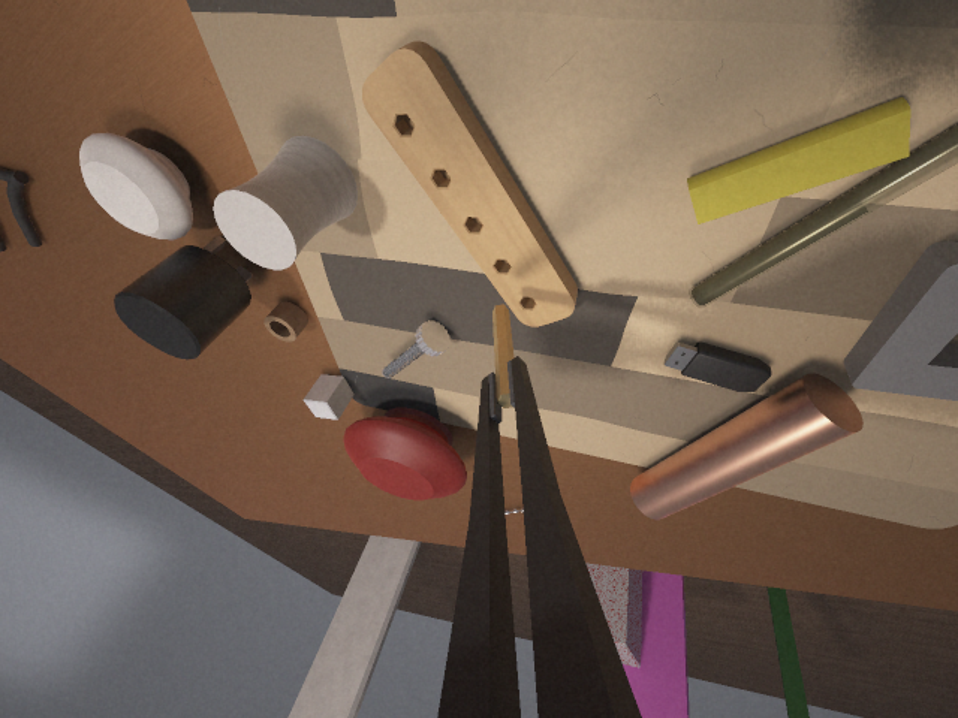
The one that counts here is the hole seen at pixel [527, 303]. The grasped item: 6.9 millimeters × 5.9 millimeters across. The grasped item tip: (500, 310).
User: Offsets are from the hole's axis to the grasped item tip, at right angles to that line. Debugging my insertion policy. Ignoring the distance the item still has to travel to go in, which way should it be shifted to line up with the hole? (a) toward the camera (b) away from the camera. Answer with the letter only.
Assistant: b

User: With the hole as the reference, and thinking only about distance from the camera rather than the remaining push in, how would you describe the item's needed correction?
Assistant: Further from the camera

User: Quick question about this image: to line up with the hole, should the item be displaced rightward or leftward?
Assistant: It should be displaced rightward.

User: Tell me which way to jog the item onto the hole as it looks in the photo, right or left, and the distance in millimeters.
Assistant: Right, 10.2 millimeters

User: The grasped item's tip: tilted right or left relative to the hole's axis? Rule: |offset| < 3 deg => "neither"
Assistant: left

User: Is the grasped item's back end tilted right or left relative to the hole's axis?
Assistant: right

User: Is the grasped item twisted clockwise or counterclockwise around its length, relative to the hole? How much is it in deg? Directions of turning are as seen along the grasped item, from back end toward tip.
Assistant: Hard to tell from this view: probably between 7.0 deg clockwise and 23.0 deg counterclockwise. I'd look again from closer, or from another side.

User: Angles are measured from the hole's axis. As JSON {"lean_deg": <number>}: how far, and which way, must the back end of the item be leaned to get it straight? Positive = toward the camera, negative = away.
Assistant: {"lean_deg": -13.5}

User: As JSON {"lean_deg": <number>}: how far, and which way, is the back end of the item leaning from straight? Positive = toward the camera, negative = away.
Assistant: {"lean_deg": 13.5}
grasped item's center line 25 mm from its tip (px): (503, 345)
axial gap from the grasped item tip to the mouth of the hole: 19.1 mm
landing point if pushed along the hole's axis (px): (510, 283)
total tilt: 18.9 deg
